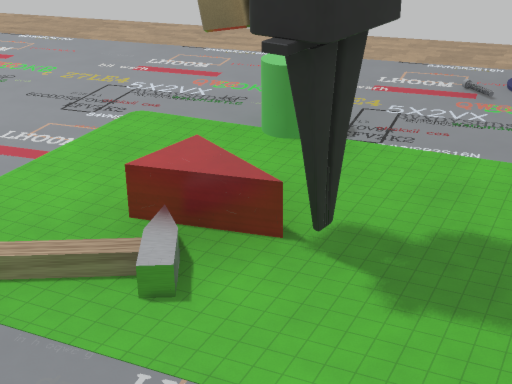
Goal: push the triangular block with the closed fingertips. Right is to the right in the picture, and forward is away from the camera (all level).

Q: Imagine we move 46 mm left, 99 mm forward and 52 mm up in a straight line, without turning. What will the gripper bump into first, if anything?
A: Nothing
